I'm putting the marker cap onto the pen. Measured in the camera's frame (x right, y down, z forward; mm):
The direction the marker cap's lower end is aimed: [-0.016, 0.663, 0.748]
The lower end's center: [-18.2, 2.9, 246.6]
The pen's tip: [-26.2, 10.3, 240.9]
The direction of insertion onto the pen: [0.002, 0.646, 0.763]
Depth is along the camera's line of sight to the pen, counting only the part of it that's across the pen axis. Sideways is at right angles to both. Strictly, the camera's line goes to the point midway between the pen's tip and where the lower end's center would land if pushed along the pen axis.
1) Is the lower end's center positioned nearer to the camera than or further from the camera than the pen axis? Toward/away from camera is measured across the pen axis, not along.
Further
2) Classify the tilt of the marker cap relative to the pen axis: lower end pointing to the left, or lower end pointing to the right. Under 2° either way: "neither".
neither
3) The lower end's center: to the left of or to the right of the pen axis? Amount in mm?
Right, 9.3 mm
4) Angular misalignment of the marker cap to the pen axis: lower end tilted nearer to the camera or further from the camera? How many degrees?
Nearer, 1°
